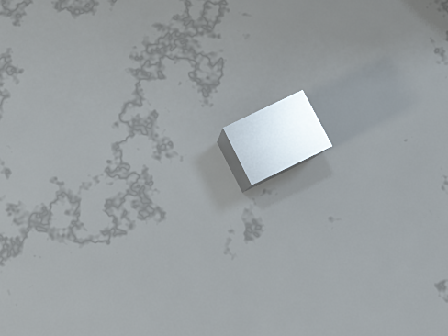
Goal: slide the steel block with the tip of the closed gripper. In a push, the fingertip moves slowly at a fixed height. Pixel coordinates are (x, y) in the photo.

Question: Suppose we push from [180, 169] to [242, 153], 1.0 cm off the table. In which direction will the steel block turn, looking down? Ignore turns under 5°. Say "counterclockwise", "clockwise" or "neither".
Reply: neither
